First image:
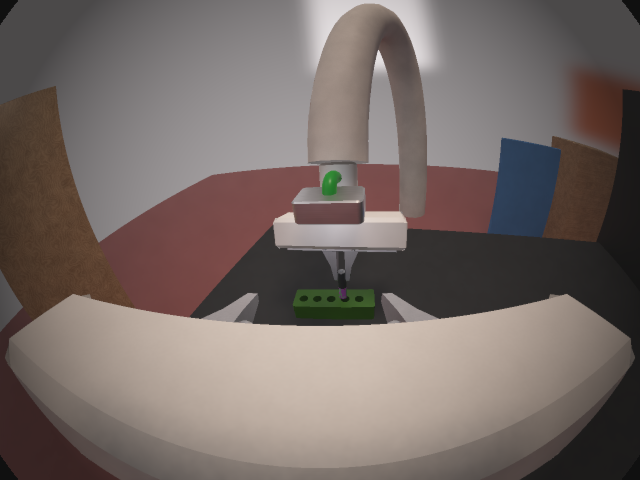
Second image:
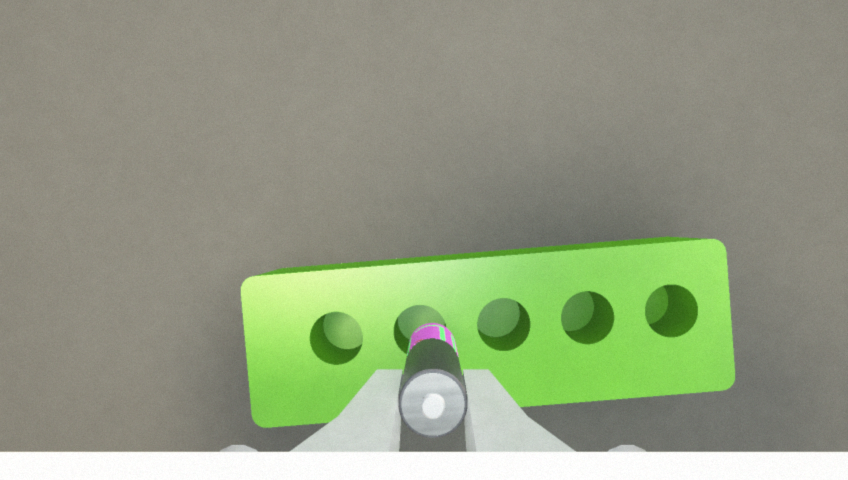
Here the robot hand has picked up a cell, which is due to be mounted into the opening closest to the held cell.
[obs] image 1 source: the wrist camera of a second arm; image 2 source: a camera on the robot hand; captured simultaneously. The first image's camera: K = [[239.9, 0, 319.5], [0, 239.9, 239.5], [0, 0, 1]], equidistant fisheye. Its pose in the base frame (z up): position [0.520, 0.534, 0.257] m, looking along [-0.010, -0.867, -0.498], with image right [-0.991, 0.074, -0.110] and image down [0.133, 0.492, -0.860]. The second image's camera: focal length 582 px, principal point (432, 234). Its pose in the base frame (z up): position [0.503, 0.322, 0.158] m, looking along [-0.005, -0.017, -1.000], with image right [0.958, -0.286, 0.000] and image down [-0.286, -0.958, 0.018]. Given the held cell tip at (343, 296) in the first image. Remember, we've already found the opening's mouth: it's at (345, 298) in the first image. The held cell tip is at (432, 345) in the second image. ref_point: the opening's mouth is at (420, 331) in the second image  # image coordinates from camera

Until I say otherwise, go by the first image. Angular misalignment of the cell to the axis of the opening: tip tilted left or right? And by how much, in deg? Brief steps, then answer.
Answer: Tip at (343, 296)
30 mm back along its center line: (342, 279)
If it were straight, that would be at (342, 279)
The difference has a component of 0.1 px left
At about 0.77 px/mm, that's 0.1 / 0.77 = 0.1 mm
Its rear end leans asin(0.1 / 30) = 0° that way
=> 0°
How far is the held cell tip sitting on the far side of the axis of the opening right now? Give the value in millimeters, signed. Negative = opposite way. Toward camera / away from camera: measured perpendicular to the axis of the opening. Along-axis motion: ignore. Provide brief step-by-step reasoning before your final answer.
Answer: Tip at (343, 296), opening at (345, 298)
Gap along the axis ≈ 2.0 mm
Pushed straight in, it lands at (343, 297)
Its miss has a component of 1.7 px away from the camera
Scale that way ≈ 0.5 px/mm
Offset = 1.7 / 0.5 = 3.4 mm
=> 3.4
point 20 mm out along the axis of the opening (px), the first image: (344, 288)
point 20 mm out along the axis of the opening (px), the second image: (417, 350)
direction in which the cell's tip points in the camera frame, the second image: [0.00, -0.01, 1.00]
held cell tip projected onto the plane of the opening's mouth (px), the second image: (432, 344)
